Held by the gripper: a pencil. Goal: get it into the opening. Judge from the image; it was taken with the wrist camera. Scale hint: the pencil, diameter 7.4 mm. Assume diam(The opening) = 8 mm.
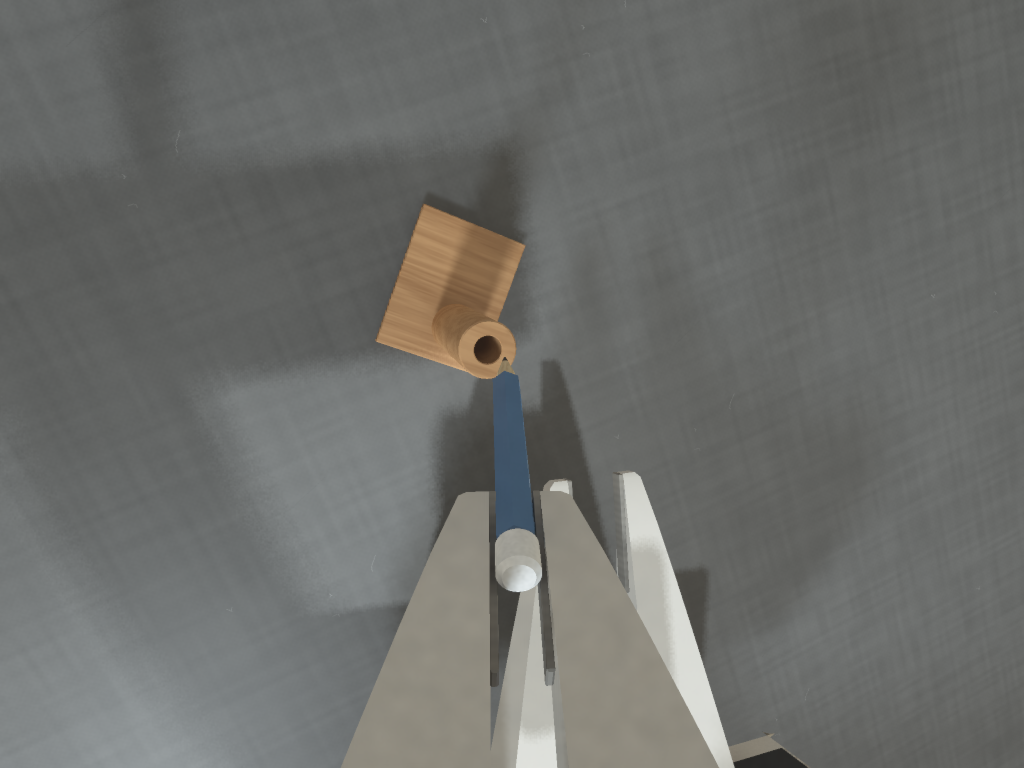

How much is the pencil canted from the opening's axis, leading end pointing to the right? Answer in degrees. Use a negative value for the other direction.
13

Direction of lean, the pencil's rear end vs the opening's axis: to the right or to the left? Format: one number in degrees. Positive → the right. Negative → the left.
-13

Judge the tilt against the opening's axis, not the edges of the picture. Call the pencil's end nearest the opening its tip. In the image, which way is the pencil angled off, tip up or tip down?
Tip up

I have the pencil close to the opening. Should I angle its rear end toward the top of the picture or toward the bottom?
Top

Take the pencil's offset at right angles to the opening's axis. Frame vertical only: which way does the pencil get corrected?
Toward the top

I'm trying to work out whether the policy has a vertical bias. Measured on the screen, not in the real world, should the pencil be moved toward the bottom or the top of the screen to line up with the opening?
Top
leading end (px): (504, 358)
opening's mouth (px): (488, 349)
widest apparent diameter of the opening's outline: 29 px
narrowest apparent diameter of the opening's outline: 27 px
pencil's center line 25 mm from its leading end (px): (507, 399)
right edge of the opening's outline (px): (501, 349)
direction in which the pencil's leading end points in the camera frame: [-0.04, -0.43, 0.90]
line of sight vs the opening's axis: 16°
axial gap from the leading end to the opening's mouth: 5.4 mm
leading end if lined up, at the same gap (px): (492, 352)
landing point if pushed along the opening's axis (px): (499, 354)
